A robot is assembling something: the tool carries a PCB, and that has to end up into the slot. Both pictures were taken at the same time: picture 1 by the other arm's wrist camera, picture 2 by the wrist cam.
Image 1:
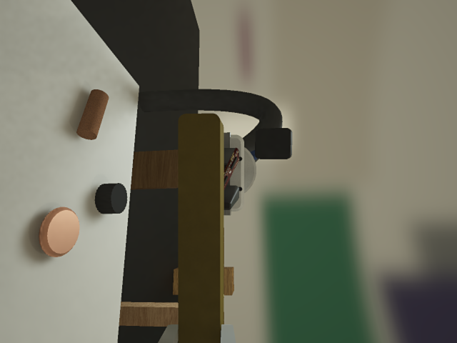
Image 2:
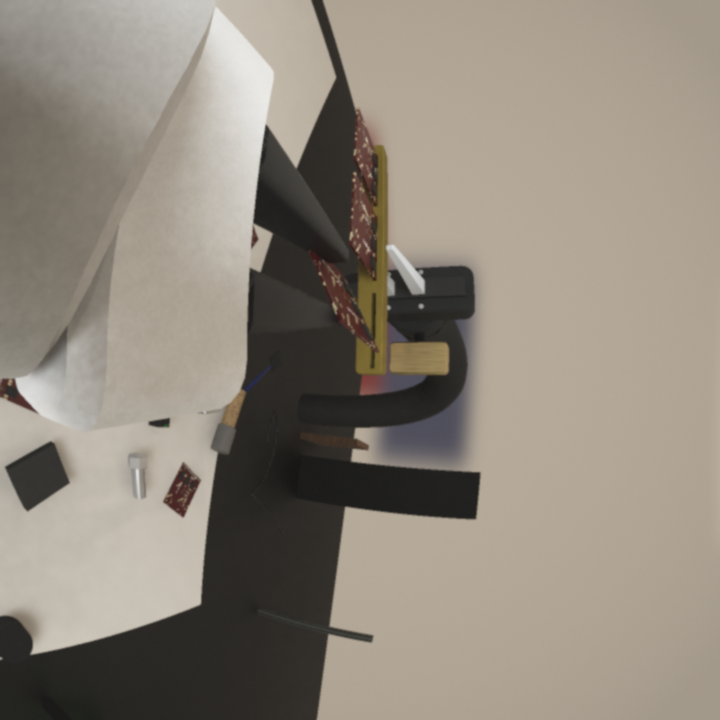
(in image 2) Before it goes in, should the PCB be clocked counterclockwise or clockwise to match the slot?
clockwise
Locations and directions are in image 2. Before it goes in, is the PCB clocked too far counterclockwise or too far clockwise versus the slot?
counterclockwise
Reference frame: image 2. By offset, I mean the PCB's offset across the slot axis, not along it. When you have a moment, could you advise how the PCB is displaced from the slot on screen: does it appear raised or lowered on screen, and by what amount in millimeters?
Raised, 2.7 mm
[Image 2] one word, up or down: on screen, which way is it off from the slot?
up
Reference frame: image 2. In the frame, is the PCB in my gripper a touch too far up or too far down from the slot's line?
up
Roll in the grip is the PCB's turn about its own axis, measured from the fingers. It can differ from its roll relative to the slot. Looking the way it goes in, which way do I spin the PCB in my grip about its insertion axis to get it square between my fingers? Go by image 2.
Clockwise
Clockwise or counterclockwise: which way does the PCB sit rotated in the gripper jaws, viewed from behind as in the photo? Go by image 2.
Counterclockwise
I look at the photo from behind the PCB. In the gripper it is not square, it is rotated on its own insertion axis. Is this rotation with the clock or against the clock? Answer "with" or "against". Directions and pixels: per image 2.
against
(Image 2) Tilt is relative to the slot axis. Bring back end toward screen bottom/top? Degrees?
Toward screen bottom, 4°
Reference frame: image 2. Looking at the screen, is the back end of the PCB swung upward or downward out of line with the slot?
upward
